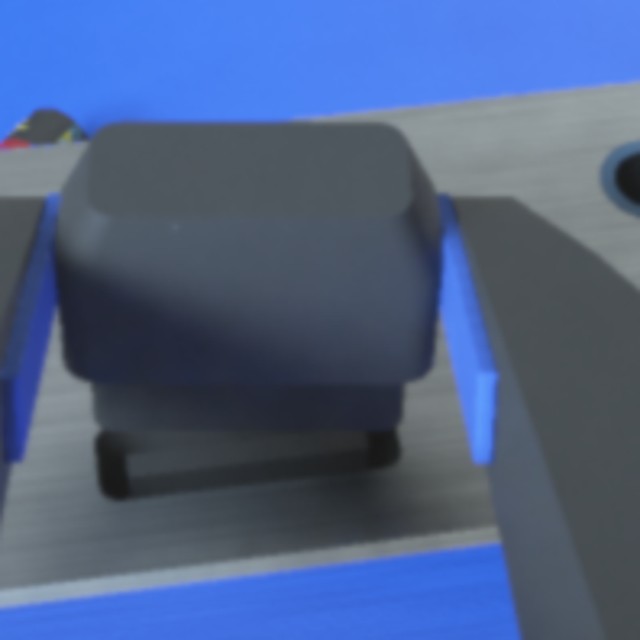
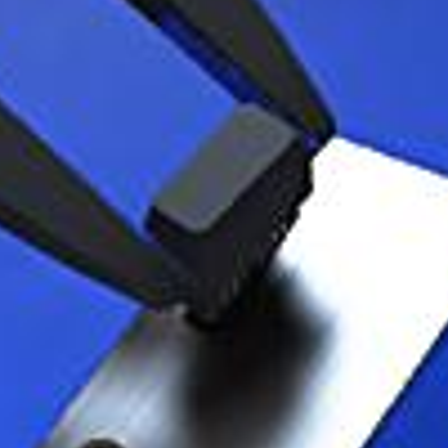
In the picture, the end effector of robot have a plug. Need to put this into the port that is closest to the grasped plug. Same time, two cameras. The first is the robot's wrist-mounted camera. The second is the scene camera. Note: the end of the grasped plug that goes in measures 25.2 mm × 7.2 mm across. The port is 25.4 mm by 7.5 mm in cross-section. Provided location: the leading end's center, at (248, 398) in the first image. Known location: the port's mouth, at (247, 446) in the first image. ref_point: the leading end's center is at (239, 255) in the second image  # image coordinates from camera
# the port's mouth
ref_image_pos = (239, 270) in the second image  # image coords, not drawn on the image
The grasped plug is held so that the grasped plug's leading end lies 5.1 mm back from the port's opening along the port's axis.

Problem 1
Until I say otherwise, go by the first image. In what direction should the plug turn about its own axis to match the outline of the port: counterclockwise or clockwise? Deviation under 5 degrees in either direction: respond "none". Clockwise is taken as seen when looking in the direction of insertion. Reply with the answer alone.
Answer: Counterclockwise
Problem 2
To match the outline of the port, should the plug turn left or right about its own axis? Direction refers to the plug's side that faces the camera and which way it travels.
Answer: Right
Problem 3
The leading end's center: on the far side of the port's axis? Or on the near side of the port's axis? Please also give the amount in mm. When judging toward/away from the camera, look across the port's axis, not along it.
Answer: 1.4 mm to the far side
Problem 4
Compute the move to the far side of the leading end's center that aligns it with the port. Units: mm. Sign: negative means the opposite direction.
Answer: -1.4
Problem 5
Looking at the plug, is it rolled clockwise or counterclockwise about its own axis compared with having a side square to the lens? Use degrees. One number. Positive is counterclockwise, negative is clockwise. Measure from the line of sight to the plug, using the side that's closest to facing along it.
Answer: 0
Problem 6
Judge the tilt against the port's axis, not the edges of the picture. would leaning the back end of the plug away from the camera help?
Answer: no
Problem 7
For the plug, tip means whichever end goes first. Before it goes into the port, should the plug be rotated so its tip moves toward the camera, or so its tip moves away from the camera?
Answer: It should be rotated so its tip moves away from the camera.
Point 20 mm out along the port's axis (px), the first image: (246, 306)
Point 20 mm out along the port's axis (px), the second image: (214, 194)
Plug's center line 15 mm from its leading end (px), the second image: (230, 204)
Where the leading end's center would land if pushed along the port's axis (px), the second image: (245, 274)
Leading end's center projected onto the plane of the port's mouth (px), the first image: (248, 432)
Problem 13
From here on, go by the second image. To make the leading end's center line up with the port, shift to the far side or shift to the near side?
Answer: Far side
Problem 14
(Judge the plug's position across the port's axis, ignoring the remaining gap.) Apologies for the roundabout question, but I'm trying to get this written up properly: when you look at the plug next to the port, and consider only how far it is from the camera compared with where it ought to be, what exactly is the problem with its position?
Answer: It's too close to the camera
